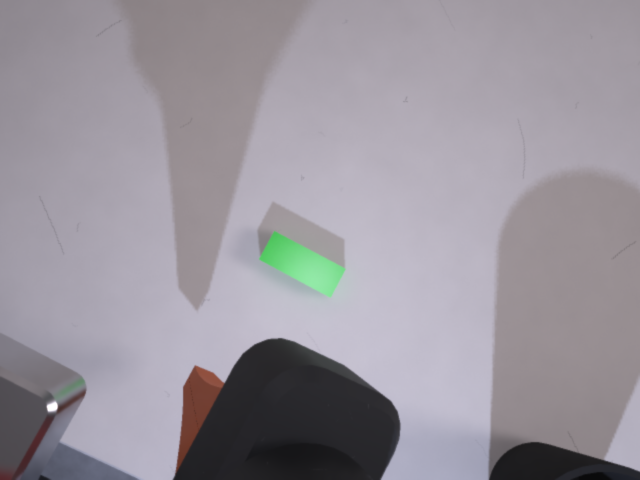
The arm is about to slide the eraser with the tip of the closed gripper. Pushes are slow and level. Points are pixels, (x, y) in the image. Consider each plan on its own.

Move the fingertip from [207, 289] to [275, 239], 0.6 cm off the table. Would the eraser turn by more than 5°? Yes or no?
Yes

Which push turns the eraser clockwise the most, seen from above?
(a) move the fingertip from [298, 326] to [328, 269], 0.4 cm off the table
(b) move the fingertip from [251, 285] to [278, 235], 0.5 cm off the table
(b)

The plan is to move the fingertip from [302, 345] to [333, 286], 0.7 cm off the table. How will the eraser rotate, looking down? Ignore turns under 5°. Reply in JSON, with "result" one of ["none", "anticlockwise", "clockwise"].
{"result": "anticlockwise"}

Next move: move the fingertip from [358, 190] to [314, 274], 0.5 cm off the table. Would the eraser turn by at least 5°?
Yes

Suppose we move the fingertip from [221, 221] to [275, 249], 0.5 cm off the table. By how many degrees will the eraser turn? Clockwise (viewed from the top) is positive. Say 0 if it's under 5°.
0

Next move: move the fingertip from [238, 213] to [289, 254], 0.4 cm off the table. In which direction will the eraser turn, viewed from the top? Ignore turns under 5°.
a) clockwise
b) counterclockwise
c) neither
c

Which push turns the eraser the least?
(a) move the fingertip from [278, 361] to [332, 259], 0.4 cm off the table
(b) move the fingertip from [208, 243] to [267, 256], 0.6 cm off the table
(b)

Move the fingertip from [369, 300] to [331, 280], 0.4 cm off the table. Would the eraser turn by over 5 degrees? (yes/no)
no

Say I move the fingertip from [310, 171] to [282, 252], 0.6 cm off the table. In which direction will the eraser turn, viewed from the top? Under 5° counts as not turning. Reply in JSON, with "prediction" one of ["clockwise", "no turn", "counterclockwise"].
{"prediction": "counterclockwise"}

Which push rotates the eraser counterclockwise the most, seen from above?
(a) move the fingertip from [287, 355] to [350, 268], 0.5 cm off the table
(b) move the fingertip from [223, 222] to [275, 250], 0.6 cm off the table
(a)

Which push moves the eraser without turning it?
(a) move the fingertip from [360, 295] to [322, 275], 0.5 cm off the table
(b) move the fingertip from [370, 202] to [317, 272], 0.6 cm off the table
(a)
